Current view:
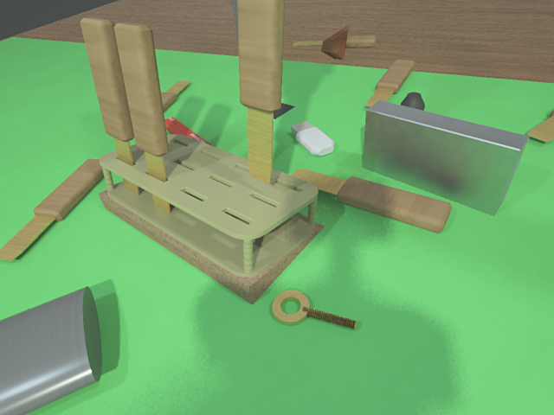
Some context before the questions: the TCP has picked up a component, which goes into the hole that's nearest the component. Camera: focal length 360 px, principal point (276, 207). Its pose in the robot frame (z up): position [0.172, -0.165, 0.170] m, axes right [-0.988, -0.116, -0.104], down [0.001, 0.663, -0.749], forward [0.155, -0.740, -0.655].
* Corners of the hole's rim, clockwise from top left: (248, 194), (253, 192), (280, 203), (275, 206)
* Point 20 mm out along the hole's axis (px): (264, 168)

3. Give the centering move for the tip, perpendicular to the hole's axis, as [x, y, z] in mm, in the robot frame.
[-3.7, 6.4, 0.8]

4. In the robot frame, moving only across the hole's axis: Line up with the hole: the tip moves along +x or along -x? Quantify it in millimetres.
-x, 4 mm
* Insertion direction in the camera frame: [-0.03, 0.85, 0.53]
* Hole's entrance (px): (264, 199)
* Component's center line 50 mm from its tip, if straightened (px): (260, 94)
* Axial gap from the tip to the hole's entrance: 9 mm
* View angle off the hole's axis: 60°
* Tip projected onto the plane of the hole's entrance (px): (259, 193)

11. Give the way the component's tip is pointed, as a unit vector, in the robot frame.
[0.11, 0.18, -0.98]

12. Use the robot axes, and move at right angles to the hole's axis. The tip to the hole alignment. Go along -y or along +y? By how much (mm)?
+y, 6 mm

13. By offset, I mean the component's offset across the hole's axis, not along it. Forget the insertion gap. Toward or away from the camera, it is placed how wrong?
Too far away from the camera
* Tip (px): (259, 179)

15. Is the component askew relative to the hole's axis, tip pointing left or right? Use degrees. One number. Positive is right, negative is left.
0
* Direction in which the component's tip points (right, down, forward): [-0.03, 0.85, 0.53]

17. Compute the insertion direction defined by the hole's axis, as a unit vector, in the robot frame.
[0.11, 0.18, -0.98]
